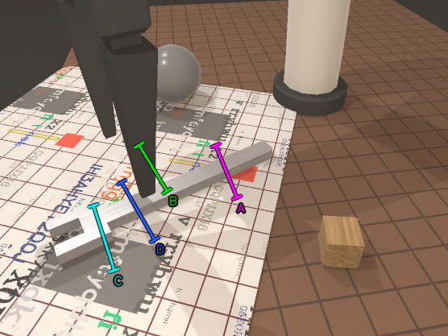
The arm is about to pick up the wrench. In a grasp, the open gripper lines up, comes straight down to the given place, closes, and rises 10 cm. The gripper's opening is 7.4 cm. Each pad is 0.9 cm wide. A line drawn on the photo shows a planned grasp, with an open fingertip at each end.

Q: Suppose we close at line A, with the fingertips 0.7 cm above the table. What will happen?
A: It swings in the fingers, since they grip too far from its center of mass.
